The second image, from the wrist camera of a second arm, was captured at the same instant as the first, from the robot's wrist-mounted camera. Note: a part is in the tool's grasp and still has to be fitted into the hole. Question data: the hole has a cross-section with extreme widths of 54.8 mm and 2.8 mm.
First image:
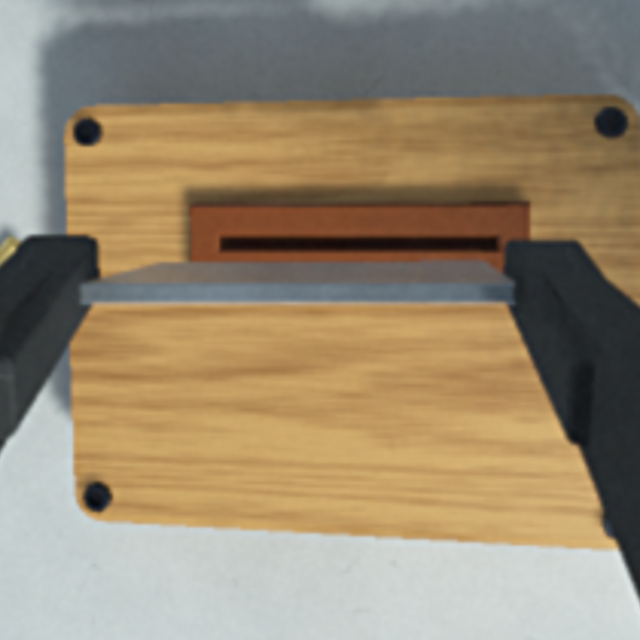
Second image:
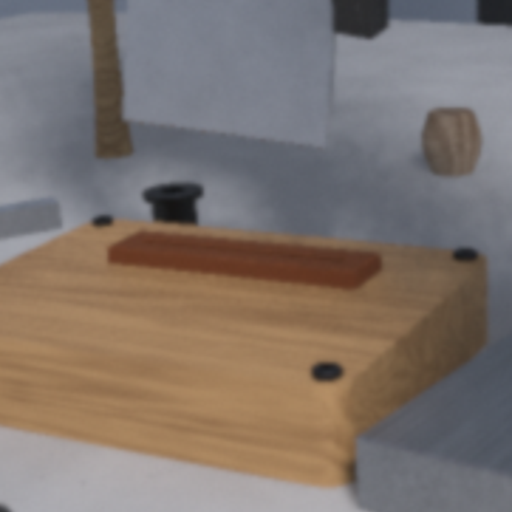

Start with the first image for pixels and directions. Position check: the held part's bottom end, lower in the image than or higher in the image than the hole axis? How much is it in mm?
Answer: 0 mm
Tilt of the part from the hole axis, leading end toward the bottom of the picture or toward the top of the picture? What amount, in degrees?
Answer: 6 degrees down
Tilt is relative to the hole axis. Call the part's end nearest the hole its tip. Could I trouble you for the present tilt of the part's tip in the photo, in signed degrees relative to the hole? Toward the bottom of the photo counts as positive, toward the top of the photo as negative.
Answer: +6°
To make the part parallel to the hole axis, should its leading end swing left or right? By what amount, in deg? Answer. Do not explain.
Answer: 5 degrees right
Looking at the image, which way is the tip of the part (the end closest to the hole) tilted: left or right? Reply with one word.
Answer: left
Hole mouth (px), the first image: (355,243)
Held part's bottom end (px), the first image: (319,268)
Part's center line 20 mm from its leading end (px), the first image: (308,278)
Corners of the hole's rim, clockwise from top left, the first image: (219,236), (498,236), (498,251), (219,250)
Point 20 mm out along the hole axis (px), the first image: (340,260)
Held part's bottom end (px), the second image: (222,133)
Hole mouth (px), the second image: (239,249)
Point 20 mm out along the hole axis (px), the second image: (233,167)
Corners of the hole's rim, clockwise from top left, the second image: (140,241), (146,238), (346,257), (340,261)
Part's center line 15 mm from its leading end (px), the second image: (225,69)
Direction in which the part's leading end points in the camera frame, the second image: [-0.06, 0.94, 0.32]
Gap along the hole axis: 28 mm
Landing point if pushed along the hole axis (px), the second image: (230,248)
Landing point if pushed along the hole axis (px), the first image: (343,244)
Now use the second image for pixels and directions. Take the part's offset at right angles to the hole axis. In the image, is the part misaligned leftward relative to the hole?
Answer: Yes
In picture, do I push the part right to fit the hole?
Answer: Yes
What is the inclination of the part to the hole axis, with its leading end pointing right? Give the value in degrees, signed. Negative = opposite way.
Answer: -7
